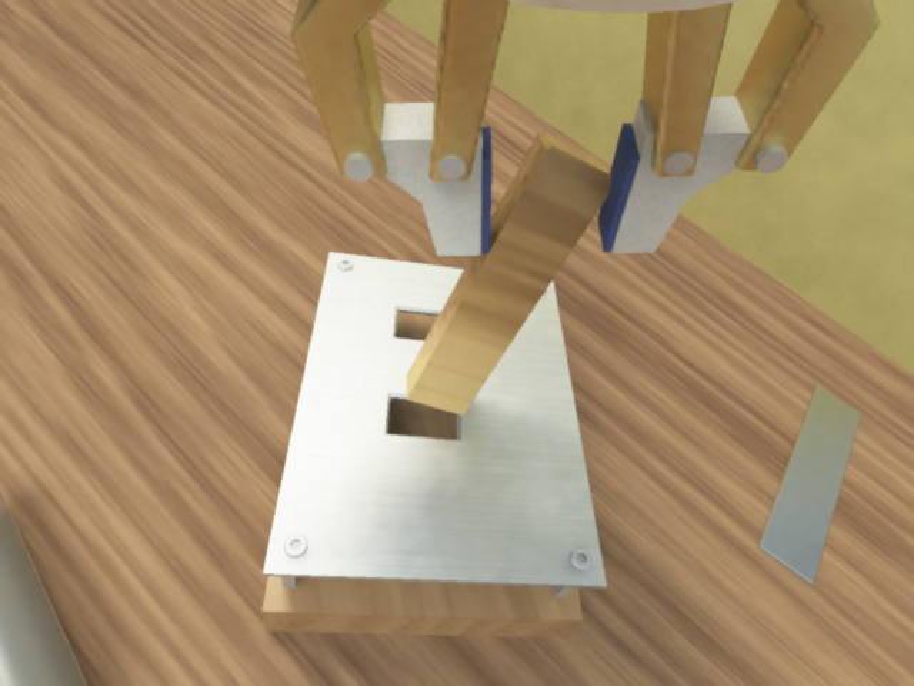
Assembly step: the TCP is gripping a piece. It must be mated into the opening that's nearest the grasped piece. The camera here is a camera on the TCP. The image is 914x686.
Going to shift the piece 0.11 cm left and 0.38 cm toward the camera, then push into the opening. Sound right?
No. Swing the piece's back end 13.3 degrees left and 15.1 degrees toward the camera, pivoting on its leading end. Then make that move, and guide it straight in.

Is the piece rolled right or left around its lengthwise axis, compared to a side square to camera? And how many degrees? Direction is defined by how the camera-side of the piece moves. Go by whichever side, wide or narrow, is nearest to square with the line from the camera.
right, 23.0 degrees
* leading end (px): [433, 397]
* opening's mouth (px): [424, 416]
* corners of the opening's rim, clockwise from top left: [390, 395], [457, 401], [458, 438], [387, 432]
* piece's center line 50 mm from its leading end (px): [531, 234]
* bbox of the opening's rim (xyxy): [387, 395, 458, 438]
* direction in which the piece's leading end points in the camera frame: [-0.44, 0.73, 0.53]
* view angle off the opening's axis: 33.5 degrees
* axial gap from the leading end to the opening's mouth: 0.37 cm
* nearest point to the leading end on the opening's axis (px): [425, 408]
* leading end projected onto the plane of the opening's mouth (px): [431, 405]
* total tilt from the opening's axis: 20.1 degrees
